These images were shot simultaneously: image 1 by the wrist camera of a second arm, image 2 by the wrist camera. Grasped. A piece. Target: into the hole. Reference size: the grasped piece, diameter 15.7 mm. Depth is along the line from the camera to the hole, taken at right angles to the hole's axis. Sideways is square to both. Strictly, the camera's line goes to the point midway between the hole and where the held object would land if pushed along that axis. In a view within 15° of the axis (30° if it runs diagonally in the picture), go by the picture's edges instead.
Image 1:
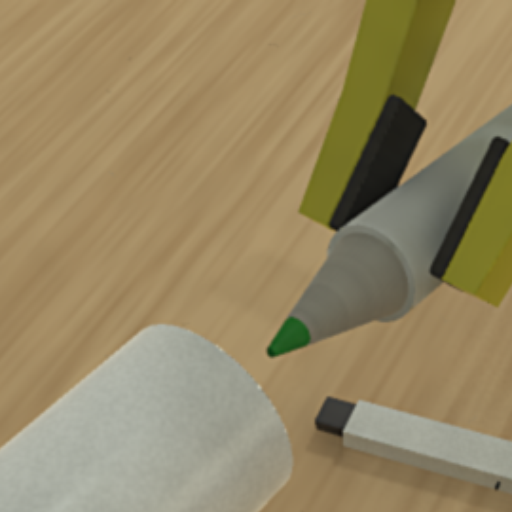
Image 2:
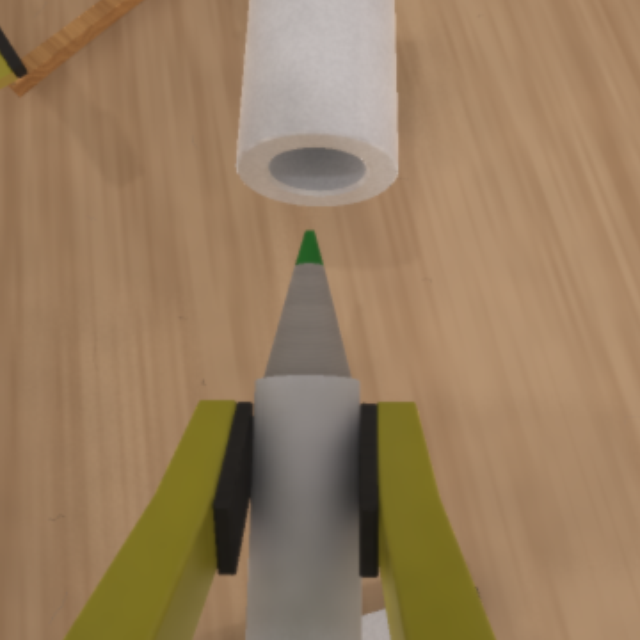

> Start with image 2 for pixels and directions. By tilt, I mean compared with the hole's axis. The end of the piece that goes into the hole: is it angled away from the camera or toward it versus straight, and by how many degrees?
Toward the camera, 7.0°

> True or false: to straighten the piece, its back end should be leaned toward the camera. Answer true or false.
true

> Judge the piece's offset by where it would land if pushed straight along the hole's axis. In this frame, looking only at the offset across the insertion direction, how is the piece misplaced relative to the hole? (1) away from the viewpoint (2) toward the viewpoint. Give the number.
2

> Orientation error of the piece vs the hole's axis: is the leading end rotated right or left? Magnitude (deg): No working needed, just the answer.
left, 1.0°
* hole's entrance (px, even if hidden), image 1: (212, 409)
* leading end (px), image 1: (270, 352)
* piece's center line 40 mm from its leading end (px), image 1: (431, 226)
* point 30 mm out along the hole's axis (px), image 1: (348, 283)
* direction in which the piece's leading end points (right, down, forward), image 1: [-0.60, 0.54, -0.59]
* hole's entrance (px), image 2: (317, 173)
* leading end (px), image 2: (309, 231)
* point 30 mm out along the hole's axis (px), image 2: (311, 349)
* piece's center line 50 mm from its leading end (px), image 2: (304, 580)
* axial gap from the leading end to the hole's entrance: 11.3 mm
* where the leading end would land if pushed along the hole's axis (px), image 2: (311, 168)
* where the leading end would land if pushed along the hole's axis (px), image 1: (215, 403)

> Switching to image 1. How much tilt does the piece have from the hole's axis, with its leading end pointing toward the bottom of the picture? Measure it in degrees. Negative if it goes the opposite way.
-3.5

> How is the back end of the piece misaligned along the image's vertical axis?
Tilted down

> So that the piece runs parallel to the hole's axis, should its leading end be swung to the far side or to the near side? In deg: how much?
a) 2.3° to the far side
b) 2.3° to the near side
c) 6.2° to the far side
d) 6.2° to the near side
c

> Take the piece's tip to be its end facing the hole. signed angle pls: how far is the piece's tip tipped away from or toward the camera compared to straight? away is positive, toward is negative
-6.2°
